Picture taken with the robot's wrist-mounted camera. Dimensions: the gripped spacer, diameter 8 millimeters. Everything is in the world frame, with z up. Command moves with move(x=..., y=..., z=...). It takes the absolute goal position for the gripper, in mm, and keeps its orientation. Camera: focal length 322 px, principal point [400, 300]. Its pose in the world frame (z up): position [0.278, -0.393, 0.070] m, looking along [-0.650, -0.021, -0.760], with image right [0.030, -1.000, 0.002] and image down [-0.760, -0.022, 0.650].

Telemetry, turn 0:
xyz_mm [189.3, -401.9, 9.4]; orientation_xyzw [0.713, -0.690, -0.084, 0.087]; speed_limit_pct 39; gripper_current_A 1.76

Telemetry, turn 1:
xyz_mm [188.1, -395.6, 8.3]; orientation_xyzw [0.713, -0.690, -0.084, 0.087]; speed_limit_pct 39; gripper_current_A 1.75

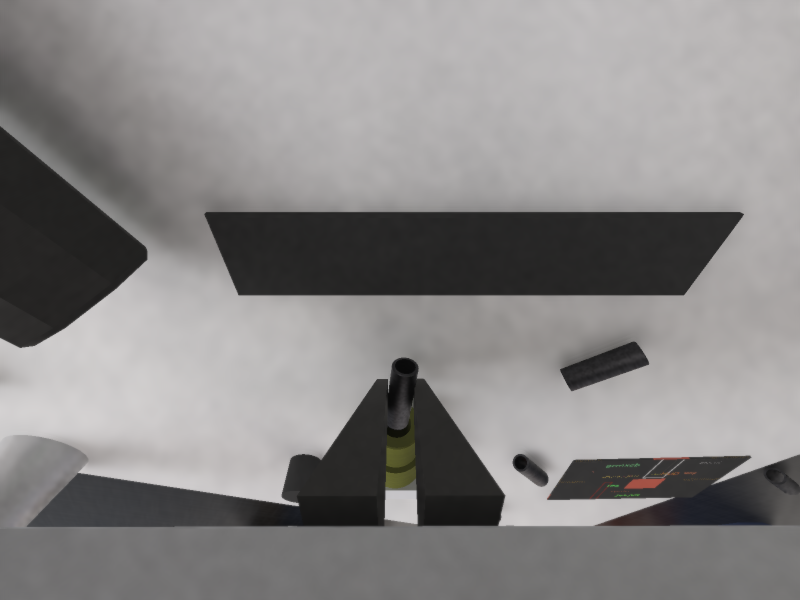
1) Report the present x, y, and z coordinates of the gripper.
[188.1, -395.6, 8.3]
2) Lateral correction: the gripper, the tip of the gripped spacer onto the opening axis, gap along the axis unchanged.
move(x=188.1, y=-395.7, z=5.3)
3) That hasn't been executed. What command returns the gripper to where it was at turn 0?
move(x=189.3, y=-401.9, z=9.4)
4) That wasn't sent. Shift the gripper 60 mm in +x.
move(x=248.1, y=-395.6, z=8.3)
